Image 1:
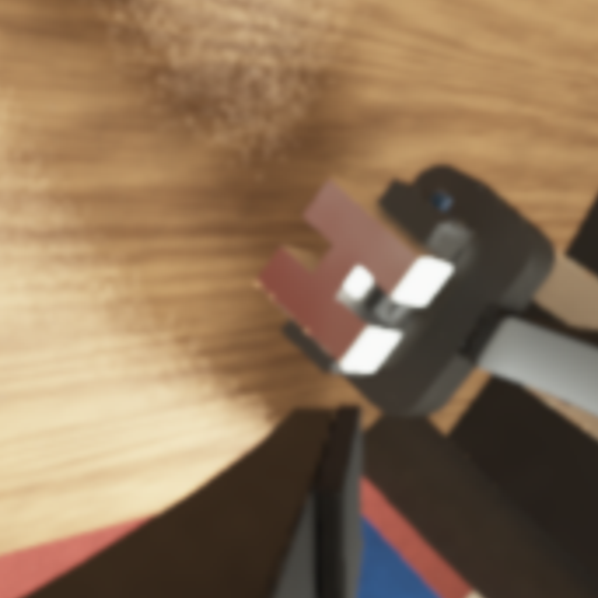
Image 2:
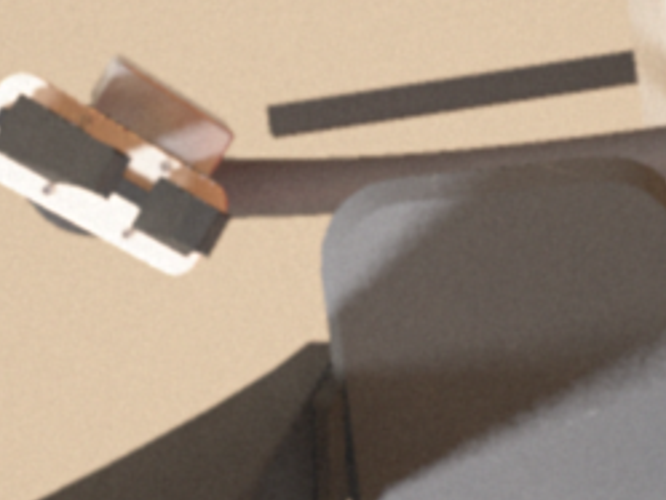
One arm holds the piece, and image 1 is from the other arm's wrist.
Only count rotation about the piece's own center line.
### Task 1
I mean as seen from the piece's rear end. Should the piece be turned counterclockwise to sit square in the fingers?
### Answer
No
